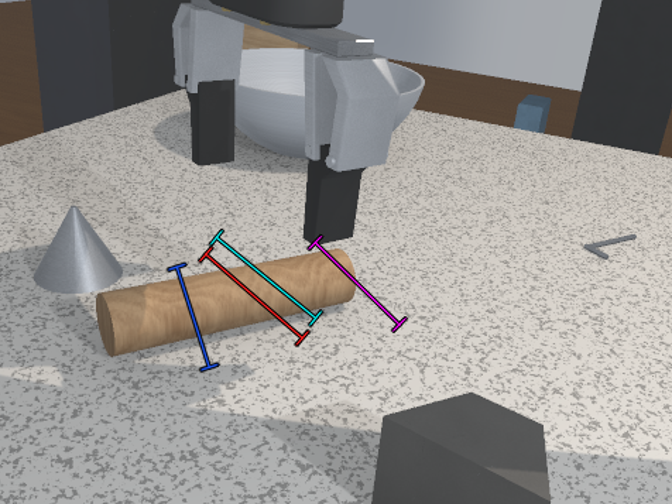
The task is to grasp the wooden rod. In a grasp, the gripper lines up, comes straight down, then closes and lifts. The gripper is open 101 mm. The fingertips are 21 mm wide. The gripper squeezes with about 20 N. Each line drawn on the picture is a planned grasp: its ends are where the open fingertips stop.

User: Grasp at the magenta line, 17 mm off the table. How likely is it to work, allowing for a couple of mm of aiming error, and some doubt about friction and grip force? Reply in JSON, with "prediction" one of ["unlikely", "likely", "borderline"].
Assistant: {"prediction": "likely"}
